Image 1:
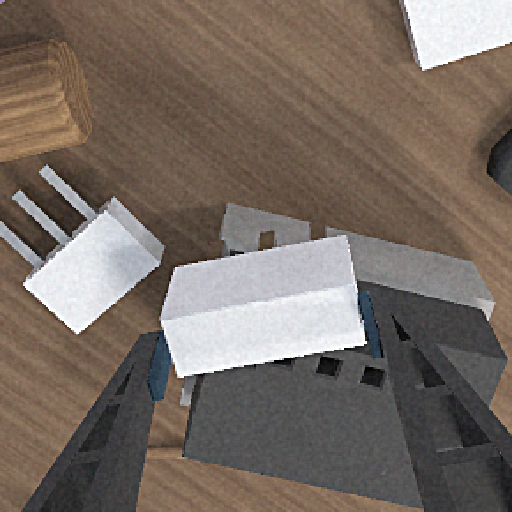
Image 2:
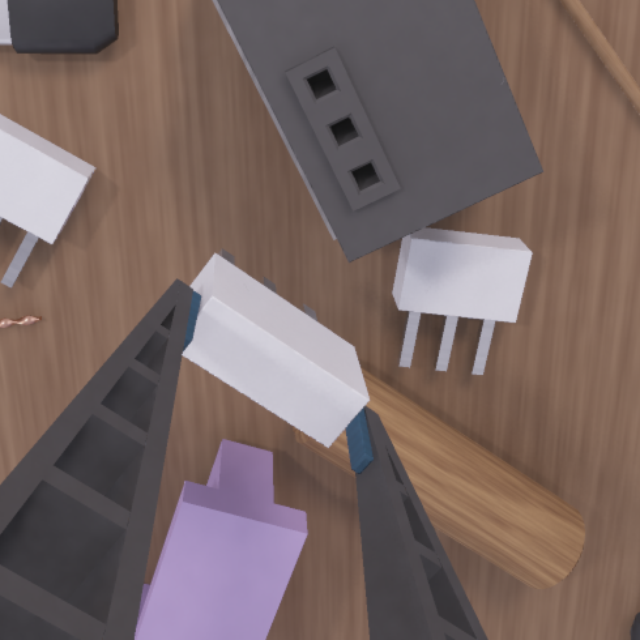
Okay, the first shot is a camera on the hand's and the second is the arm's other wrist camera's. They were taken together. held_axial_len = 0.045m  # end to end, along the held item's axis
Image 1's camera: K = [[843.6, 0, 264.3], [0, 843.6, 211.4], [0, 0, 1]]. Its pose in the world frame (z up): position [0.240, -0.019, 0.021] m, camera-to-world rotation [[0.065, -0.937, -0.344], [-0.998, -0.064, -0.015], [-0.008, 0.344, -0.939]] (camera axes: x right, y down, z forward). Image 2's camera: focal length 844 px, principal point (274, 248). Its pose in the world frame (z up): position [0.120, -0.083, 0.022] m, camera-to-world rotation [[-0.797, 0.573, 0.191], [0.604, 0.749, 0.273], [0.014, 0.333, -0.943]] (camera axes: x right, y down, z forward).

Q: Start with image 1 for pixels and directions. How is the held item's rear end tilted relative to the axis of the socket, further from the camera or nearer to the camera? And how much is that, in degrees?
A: 1 deg further
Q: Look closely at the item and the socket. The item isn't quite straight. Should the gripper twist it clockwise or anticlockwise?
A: clockwise
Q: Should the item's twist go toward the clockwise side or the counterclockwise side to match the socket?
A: clockwise
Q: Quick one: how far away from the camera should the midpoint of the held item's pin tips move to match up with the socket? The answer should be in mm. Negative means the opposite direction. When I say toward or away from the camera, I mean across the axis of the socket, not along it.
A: 38.6
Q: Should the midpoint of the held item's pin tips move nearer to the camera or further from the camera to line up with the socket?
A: further
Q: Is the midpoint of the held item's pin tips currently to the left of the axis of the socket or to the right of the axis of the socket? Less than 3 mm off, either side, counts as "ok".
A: left
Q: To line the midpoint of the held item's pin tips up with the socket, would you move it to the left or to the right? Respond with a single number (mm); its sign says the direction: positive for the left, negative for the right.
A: -12.5
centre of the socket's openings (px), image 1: (328, 367)
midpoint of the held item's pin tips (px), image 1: (268, 238)
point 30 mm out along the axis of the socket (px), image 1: (336, 437)
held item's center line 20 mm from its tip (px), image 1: (266, 274)
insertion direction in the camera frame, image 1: [0.01, -0.34, 0.94]
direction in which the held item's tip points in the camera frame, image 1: [0.03, -0.36, 0.93]
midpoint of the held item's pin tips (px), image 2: (265, 286)
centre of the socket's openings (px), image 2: (344, 132)
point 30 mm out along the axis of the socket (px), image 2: (358, 163)
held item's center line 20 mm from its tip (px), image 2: (267, 320)
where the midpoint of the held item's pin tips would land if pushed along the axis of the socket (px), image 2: (264, 279)
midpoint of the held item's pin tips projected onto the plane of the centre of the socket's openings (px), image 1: (268, 231)
